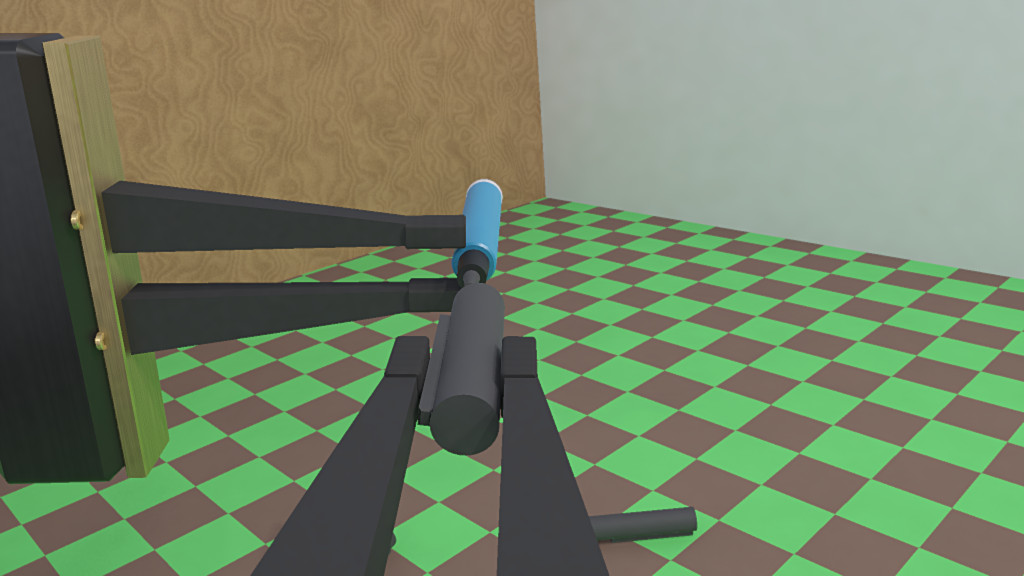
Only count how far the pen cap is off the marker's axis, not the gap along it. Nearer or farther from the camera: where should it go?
farther
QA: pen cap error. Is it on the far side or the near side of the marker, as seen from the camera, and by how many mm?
Near side, 1.7 mm
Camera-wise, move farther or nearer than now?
Farther
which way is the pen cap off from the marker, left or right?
right
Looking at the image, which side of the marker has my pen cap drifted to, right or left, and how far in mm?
Right, 2.8 mm
